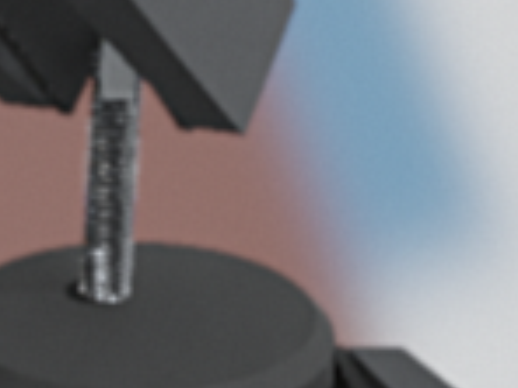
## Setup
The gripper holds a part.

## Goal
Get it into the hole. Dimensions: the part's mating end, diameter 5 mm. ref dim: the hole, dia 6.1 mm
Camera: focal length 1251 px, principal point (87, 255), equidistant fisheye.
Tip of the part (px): (104, 292)
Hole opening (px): (93, 290)
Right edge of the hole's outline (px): (123, 290)
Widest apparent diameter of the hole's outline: 61 px
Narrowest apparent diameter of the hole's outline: 24 px
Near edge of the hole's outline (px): (93, 303)
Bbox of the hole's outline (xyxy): [62, 278, 123, 302]
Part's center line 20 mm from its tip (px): (115, 98)
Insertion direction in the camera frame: [0.00, 0.93, 0.37]
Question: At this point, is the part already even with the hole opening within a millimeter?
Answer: Yes
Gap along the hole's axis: 0.3 mm
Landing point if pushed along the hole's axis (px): (104, 294)
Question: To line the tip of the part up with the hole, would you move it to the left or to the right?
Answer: Left
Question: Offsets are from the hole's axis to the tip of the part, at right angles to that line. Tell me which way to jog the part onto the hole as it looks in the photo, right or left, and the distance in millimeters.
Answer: Left, 1.1 millimeters
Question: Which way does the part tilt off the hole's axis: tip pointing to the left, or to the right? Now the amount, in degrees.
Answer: Left, 3 degrees
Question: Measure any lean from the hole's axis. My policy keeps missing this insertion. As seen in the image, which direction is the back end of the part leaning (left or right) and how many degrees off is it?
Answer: Right, 3 degrees
